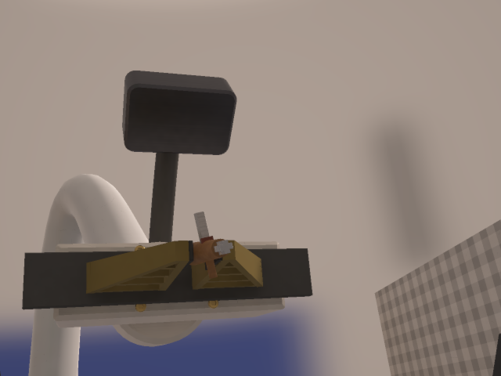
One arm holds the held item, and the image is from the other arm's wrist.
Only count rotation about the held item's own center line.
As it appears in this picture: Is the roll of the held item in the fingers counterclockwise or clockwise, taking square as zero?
Counterclockwise

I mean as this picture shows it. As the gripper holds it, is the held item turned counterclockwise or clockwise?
Counterclockwise

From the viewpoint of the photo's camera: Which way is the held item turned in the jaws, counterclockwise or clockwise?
Counterclockwise

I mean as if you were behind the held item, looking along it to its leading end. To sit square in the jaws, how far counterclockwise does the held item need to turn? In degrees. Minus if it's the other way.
11.8
